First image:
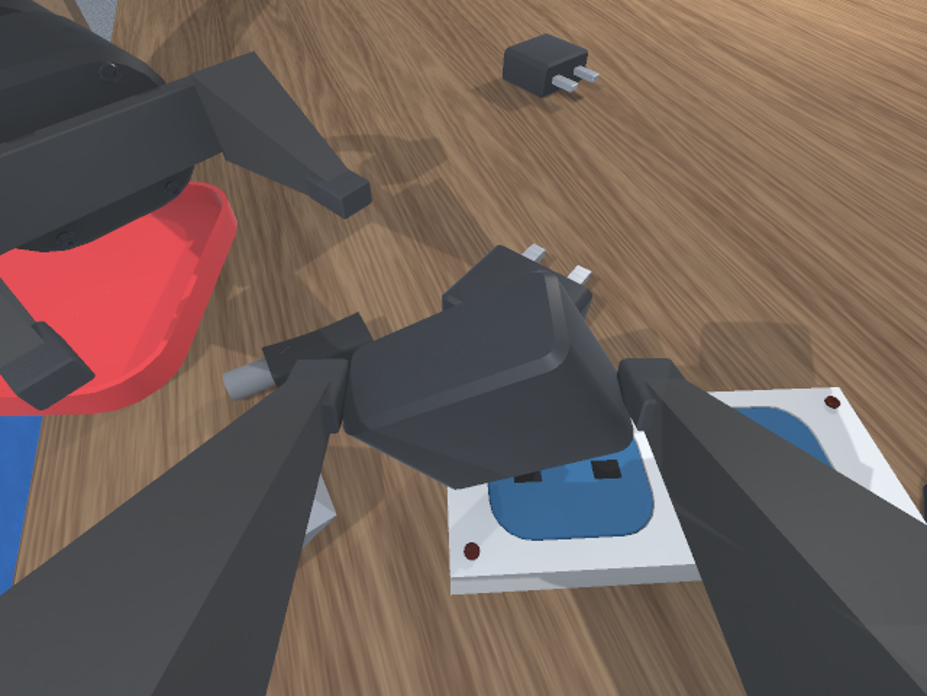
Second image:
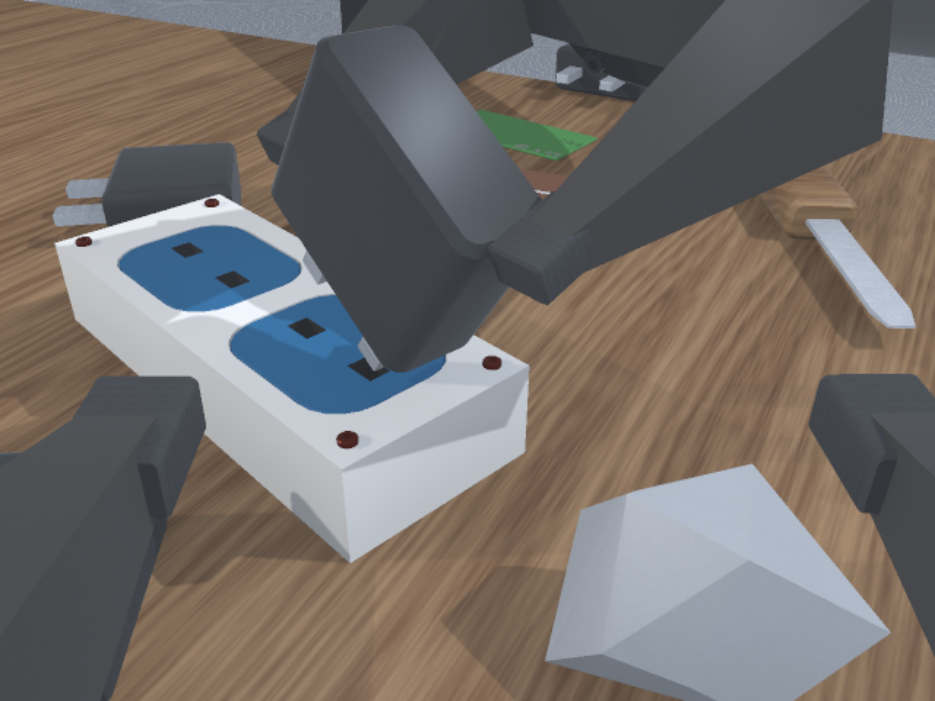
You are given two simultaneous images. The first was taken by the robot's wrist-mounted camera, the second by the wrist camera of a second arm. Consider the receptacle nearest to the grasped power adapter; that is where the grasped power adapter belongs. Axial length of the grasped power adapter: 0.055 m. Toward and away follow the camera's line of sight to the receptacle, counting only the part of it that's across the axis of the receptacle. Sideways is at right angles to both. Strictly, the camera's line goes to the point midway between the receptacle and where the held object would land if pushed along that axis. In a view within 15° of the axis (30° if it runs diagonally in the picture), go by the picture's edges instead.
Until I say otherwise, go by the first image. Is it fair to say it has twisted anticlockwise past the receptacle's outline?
No

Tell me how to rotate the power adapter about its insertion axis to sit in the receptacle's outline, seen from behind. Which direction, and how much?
Counterclockwise, 2 degrees

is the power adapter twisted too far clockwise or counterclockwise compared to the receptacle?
clockwise

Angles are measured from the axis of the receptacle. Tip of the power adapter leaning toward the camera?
No

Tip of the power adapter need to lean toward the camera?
Yes

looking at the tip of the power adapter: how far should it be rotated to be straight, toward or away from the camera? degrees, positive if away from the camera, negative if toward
-19°

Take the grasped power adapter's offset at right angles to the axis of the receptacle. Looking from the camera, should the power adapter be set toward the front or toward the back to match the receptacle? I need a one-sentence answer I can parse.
It should be set toward the back.

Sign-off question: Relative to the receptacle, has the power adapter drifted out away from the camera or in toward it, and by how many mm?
In toward the camera, 2.2 mm

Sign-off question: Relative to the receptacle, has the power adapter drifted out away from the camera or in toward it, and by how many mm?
In toward the camera, 2.2 mm

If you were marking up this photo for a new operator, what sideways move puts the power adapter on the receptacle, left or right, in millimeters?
Right, 3.5 mm

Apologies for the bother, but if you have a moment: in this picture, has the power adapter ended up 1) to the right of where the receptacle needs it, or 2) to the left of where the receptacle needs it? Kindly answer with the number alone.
2

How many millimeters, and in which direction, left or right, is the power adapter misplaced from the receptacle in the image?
3.5 mm, left

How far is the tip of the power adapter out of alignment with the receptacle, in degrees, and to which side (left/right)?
27 degrees, right

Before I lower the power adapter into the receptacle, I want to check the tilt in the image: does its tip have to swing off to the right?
No

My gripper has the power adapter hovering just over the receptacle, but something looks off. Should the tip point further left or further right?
Further left.
